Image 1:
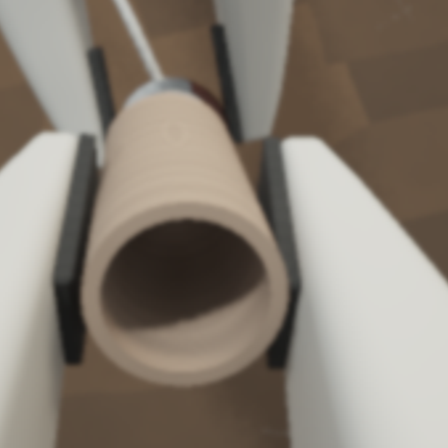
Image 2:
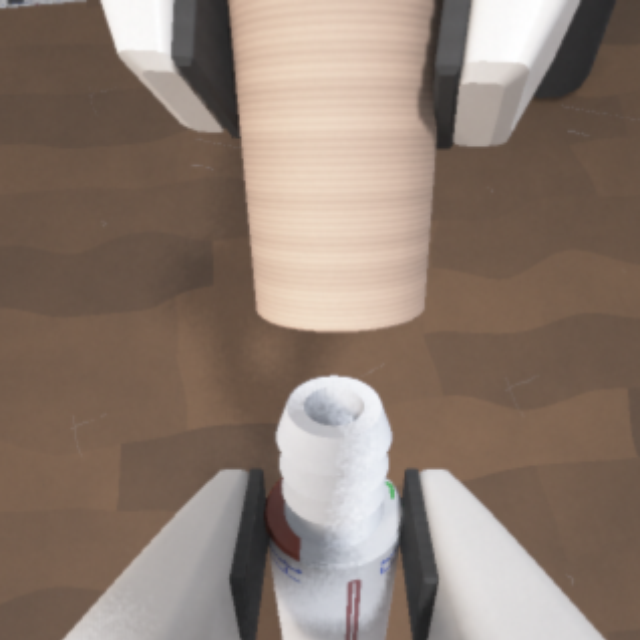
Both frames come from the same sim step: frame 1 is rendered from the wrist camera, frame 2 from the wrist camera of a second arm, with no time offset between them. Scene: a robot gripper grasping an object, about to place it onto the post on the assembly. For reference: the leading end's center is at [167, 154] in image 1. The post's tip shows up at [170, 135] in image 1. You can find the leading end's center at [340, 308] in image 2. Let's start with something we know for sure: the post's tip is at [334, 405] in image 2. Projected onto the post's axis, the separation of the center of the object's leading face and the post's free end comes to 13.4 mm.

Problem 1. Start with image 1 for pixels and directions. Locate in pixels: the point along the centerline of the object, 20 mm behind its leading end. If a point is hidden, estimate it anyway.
[173, 198]
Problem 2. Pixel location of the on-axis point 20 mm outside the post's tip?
[167, 136]
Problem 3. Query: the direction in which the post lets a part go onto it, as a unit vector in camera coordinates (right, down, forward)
[0.02, -0.04, 1.00]
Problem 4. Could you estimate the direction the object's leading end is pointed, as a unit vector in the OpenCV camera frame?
[-0.05, -0.31, 0.95]
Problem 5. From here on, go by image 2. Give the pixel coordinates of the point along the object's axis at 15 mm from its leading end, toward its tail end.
[339, 170]
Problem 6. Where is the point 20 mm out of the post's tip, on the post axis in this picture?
[334, 268]
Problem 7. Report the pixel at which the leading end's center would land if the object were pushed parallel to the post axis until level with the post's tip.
[339, 391]
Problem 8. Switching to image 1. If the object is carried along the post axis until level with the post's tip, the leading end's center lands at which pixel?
[169, 152]
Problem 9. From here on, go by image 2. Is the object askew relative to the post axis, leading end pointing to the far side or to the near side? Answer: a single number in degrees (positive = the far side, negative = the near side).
-15.9
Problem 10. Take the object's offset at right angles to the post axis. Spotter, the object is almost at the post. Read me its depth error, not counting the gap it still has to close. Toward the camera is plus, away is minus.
-3 mm
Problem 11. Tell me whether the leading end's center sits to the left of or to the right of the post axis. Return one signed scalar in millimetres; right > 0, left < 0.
1
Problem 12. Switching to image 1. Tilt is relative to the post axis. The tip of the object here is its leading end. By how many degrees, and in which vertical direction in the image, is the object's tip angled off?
15.5° up
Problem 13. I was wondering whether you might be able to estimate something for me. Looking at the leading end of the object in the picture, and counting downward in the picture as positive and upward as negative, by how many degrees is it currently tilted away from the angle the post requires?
-15.5°
